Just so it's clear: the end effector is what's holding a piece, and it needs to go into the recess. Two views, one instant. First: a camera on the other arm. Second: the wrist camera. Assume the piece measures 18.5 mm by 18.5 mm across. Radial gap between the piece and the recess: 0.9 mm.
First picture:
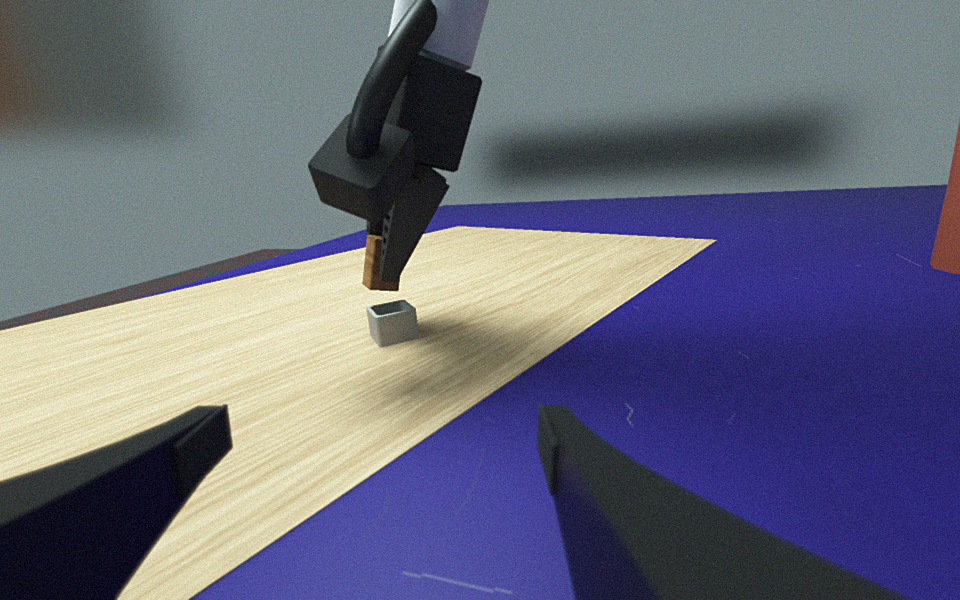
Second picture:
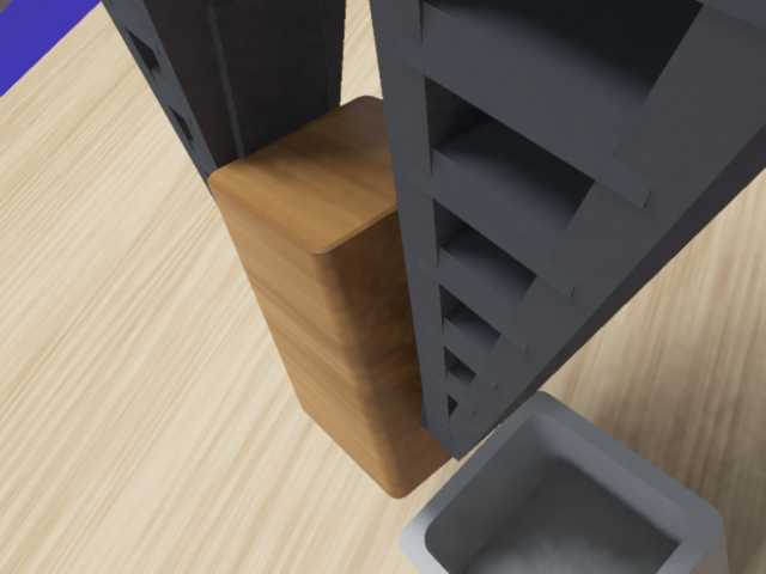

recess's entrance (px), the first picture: [390, 307]
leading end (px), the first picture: [380, 287]
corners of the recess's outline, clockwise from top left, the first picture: [369, 307], [401, 300], [412, 308], [378, 316]
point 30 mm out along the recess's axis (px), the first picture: [383, 258]
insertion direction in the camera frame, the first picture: [0.07, 0.95, 0.30]
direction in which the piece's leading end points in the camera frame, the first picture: [-0.16, 0.97, 0.19]
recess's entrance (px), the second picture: [547, 530]
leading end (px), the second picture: [408, 400]
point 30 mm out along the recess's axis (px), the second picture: [456, 380]
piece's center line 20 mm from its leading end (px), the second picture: [372, 261]
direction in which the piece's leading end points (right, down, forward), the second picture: [0.19, 0.76, 0.61]
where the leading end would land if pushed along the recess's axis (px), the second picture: [434, 436]
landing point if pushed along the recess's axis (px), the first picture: [382, 300]

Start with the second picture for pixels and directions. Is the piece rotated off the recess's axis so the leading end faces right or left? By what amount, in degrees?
11° left

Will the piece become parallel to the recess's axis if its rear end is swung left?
yes

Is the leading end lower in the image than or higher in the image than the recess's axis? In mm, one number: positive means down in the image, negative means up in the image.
-13.2

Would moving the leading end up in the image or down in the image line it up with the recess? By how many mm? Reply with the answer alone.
13.2 mm down

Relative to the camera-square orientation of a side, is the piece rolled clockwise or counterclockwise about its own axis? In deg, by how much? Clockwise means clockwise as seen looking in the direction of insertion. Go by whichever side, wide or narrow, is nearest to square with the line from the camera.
29° counterclockwise

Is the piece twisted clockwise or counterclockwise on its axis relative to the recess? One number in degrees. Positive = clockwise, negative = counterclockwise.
-1

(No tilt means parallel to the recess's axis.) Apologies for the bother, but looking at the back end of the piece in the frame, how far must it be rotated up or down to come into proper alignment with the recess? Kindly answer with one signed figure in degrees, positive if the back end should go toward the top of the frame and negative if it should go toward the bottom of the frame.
-9°

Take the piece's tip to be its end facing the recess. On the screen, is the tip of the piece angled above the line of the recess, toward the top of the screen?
No

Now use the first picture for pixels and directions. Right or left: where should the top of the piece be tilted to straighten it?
left

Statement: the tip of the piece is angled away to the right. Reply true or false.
false

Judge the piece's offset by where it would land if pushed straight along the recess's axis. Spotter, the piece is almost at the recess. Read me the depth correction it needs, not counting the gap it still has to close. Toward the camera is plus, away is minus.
+17.0 mm
